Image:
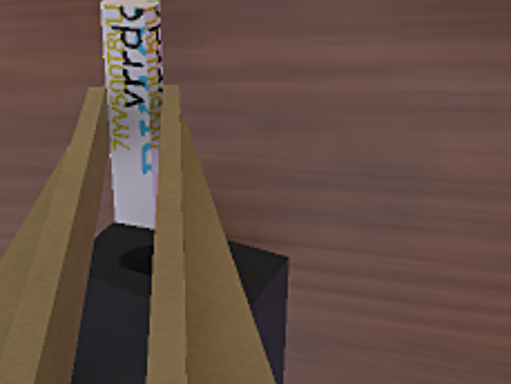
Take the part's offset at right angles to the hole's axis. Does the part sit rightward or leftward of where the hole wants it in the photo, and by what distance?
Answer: Leftward, 0.8 mm
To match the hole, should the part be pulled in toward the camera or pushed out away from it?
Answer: Pulled in
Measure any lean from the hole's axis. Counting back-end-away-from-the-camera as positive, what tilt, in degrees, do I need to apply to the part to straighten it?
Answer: -4 degrees
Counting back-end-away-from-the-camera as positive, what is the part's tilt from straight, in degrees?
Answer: 4 degrees
